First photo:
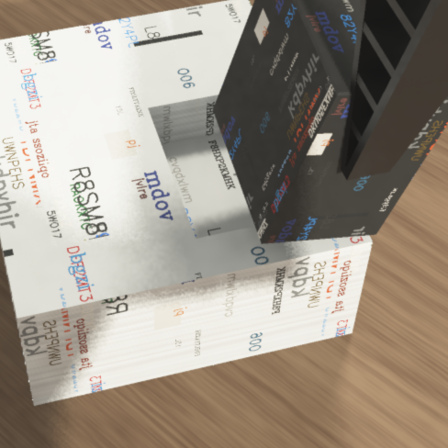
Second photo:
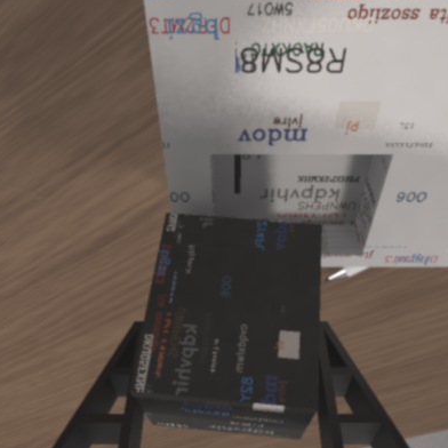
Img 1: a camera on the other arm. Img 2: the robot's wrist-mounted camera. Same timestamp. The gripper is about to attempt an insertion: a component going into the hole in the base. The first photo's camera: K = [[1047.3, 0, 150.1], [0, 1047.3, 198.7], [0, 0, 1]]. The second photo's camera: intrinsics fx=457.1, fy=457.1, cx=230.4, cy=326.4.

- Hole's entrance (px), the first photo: [236, 156]
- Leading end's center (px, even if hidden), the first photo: [291, 171]
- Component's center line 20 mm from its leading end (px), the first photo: [314, 125]
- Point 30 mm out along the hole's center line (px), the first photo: [241, 81]
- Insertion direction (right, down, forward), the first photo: [0.02, 0.66, 0.75]
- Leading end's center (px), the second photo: [242, 250]
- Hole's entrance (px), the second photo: [294, 210]
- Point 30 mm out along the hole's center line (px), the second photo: [302, 275]
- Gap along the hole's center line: 7.9 mm
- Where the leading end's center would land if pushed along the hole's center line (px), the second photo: [242, 234]
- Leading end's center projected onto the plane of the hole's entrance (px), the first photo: [289, 190]

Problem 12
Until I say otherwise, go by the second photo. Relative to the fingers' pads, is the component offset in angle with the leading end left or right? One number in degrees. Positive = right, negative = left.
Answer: 6

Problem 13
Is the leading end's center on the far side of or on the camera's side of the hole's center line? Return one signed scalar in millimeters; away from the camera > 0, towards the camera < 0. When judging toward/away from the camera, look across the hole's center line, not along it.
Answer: 8.3

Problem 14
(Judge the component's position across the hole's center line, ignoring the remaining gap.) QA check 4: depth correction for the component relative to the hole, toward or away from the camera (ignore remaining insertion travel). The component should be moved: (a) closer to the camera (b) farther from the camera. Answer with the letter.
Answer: a

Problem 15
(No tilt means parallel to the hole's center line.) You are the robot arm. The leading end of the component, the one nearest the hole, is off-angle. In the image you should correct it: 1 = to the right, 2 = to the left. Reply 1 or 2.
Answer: 2

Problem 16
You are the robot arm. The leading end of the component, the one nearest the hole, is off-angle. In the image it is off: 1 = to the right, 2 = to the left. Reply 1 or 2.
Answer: 1

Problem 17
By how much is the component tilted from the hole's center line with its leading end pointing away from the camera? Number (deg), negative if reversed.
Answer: -11

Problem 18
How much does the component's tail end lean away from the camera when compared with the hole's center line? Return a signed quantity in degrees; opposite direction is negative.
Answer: 11

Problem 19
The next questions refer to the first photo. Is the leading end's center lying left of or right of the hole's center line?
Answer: Right

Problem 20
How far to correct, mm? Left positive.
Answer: 16.2 mm
